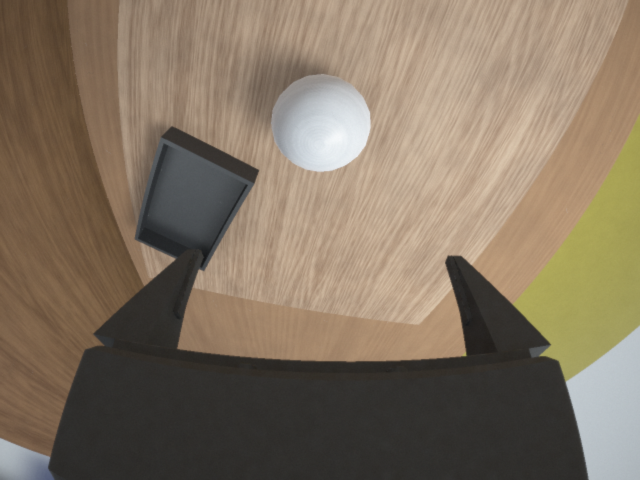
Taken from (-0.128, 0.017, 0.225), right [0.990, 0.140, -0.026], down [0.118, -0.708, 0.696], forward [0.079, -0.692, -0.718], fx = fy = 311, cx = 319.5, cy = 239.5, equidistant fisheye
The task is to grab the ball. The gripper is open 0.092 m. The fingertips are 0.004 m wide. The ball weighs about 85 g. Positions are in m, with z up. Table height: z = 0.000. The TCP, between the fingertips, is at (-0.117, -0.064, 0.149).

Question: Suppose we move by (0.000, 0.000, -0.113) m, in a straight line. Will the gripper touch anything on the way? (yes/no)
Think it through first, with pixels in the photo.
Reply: Path of the gripper's tip: (324, 256) to (326, 127)
Height above the table: 0.149 m to 0.036 m
Nothing is in the way.
Answer: no

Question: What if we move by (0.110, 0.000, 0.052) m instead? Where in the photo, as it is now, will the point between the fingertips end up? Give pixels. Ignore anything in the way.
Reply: (591, 377)

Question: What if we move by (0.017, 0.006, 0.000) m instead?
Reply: (375, 250)

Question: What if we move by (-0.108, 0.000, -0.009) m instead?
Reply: (82, 210)

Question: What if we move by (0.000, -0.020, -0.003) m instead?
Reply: (316, 283)

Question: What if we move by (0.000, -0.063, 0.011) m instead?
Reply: (304, 357)

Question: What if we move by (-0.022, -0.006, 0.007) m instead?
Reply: (259, 274)

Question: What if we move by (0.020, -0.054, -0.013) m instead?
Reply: (346, 311)

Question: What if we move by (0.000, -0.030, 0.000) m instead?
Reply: (313, 302)
